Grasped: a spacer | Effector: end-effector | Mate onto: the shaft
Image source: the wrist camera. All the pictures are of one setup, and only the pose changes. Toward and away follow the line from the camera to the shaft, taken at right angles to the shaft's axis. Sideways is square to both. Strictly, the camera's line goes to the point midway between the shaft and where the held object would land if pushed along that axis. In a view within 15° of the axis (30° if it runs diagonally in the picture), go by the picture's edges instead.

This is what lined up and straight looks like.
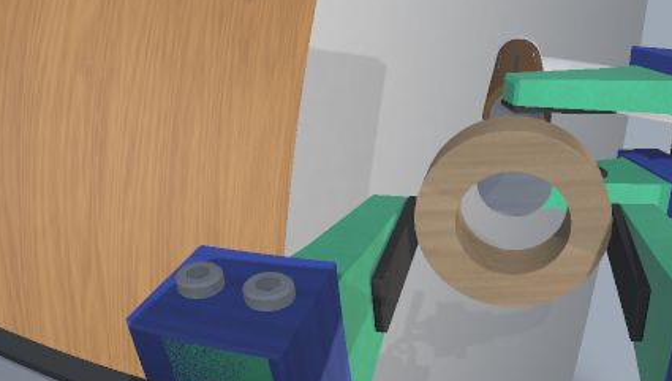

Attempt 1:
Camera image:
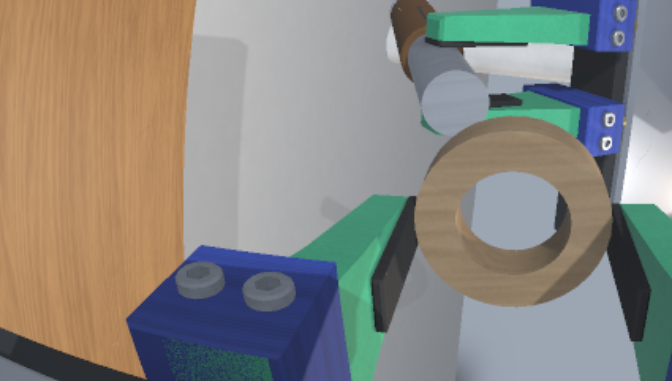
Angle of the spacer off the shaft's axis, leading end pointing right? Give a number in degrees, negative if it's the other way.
+12
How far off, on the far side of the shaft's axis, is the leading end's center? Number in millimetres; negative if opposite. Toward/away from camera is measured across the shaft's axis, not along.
+13.7
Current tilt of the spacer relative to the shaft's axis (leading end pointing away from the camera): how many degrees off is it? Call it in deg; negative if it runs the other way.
+9

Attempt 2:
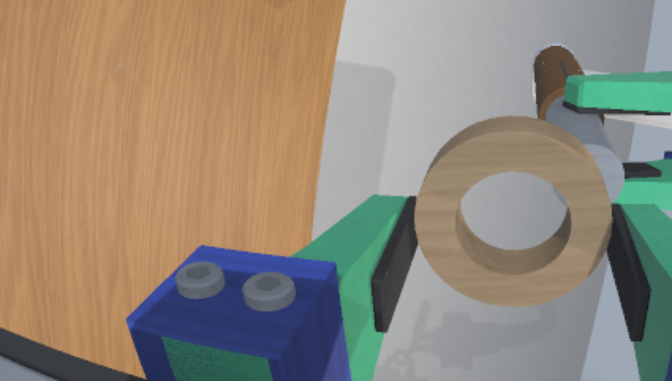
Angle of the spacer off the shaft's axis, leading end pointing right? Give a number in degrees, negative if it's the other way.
0
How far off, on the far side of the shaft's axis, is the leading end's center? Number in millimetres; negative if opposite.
-2.7
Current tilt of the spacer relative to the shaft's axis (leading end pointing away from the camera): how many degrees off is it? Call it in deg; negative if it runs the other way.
-1
